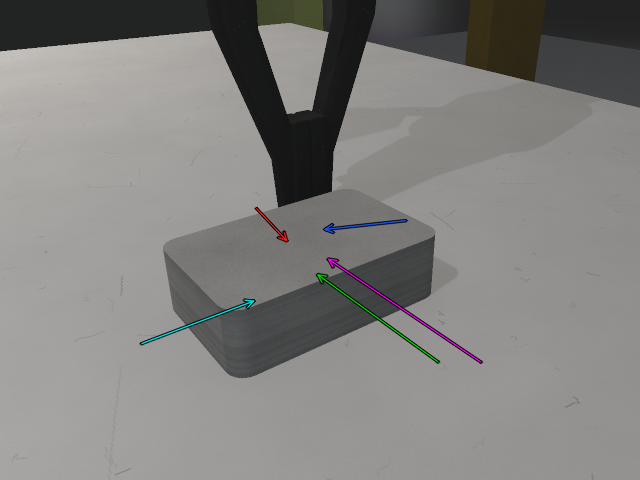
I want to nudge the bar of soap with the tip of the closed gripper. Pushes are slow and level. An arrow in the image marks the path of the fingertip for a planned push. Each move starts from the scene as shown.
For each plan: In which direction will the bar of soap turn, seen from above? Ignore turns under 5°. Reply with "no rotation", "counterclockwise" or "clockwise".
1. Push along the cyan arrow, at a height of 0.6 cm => no rotation
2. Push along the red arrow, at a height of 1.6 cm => no rotation
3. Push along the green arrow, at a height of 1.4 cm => no rotation
